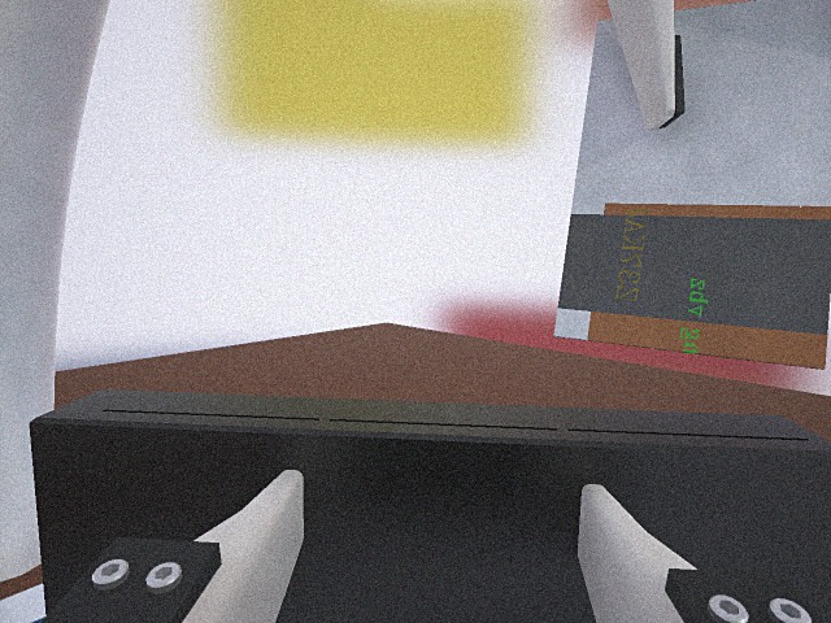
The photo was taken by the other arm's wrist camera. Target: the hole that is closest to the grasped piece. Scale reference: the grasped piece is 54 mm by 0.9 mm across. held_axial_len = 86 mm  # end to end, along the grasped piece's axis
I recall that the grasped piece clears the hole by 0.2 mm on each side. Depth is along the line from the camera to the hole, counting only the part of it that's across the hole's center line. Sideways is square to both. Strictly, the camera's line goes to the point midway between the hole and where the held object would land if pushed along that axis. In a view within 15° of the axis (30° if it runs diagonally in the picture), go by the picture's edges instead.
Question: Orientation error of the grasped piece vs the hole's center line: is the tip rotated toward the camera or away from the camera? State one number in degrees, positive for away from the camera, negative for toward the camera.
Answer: -17

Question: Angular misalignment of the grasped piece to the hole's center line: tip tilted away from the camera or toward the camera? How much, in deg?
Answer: Toward, 17°

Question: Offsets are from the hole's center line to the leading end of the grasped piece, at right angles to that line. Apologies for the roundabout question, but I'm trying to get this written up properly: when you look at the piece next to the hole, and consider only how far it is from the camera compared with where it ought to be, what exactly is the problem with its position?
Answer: It's too close to the camera

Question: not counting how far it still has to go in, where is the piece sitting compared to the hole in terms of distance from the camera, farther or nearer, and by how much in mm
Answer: nearer, 2.7 mm

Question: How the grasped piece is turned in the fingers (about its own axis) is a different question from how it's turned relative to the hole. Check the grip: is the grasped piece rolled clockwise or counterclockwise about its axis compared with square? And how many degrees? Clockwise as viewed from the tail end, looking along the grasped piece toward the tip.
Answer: Clockwise, 18°

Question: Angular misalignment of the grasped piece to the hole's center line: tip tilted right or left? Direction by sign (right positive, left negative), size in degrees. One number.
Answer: -1

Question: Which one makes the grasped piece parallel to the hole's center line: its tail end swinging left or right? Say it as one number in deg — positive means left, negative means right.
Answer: +1

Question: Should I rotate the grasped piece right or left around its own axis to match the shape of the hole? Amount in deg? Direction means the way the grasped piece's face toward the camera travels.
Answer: Right, 22°
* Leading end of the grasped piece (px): (675, 351)
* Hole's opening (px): (686, 434)
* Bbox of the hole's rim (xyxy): [571, 428, 806, 440]
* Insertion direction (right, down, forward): [-0.02, 0.99, 0.14]

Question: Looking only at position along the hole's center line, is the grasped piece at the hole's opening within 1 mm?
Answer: No
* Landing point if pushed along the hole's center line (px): (668, 435)
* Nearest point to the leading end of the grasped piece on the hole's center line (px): (694, 351)
